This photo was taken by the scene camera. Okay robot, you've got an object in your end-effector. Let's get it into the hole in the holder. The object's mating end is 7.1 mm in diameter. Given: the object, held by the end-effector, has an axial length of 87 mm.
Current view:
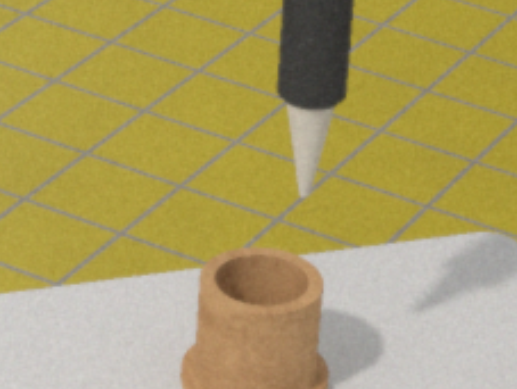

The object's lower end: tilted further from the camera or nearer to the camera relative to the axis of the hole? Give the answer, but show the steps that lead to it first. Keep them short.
If it were straight, the object would be seen about 59° from end-on
It's seen about 65° from end-on
Its top leans 65 - 59 = 6° further from the camera, so its lower end points nearer to the camera
So: nearer
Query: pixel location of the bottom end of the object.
(304, 194)
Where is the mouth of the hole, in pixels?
(261, 280)
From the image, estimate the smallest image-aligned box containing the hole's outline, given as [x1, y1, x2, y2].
[214, 255, 308, 305]
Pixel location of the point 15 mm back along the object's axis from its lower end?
(311, 99)
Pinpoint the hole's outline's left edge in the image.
(214, 276)
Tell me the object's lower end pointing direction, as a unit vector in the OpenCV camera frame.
[-0.10, 0.89, 0.45]
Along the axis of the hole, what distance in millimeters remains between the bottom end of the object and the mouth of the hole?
14.8 mm
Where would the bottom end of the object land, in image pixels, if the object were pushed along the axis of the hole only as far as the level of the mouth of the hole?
(297, 280)
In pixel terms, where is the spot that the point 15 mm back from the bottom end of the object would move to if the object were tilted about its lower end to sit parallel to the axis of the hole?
(311, 103)
